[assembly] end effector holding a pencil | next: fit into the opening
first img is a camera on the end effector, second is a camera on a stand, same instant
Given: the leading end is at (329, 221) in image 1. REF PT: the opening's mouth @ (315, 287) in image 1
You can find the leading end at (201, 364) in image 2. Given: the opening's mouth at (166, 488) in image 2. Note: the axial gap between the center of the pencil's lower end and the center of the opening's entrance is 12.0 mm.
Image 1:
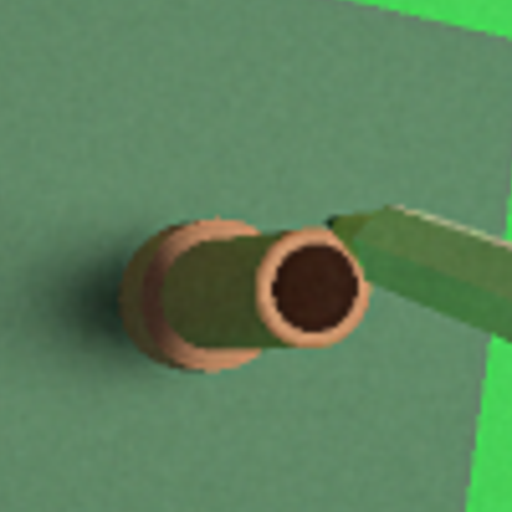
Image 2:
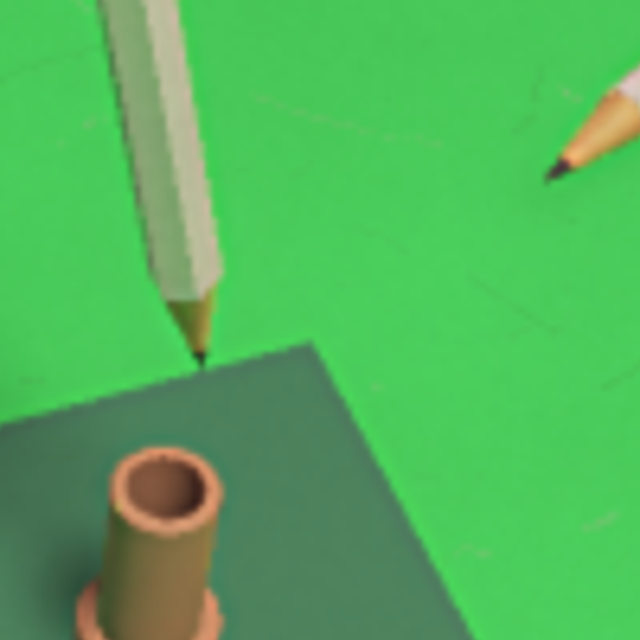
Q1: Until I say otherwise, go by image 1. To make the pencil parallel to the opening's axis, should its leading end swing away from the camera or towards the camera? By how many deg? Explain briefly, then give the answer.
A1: Leading end at (329, 221)
30 mm back along its center line: (472, 276)
If it were straight, that would be at (499, 202)
The difference has a component of 27.9 px towards the camera
At about 11.43 px/mm, that's 27.9 / 11.43 = 2.4 mm
Its tail end leans asin(2.4 / 30) = 5° that way, so its leading end points away from the camera
Answer: towards, 5°

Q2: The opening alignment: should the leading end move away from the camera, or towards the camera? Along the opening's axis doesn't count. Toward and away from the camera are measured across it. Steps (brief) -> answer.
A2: Image 1: leading end at (329, 221), opening at (315, 287)
Image 2: leading end at (201, 364), opening at (166, 488)
Let g be the gap along the axis, d the offset away from image 1's camera, and s the offset downward in image 1
s ≈ -6.0 mm
In image 1 it looks 1.3 mm out along the axis: 0.42 g + 0.91 d + 0.03 s = 1.3
In image 2 it looks 12.9 mm out along the axis: 0.63 g - 0.59 d - 0.51 s = 12.9
Solving: g = 12.0 mm, d = -3.9 mm
Answer: away

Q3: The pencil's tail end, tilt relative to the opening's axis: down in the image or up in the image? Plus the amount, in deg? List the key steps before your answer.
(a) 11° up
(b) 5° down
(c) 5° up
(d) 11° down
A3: Leading end at (329, 221)
30 mm back along its center line: (472, 276)
If it were straight, that would be at (499, 202)
The difference has a component of 71.2 px down in the image
At about 12.64 px/mm, that's 71.2 / 12.64 = 5.6 mm
Its tail end leans asin(5.6 / 30) = 11° that way, so its leading end points up in the image
Answer: d

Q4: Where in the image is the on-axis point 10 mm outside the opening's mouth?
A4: (364, 284)

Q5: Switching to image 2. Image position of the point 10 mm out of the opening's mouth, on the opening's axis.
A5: (174, 426)

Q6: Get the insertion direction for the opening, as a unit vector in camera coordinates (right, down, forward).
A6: [0.02, 0.57, 0.82]

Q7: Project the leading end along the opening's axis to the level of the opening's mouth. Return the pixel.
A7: (191, 438)

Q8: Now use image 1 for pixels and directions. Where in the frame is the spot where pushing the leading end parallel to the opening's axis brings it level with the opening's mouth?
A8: (271, 227)

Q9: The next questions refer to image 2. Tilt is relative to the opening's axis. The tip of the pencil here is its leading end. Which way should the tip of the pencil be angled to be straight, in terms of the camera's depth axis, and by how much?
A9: Toward the camera, 4°

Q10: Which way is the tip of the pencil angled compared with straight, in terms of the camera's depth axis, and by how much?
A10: Away from the camera, 4°
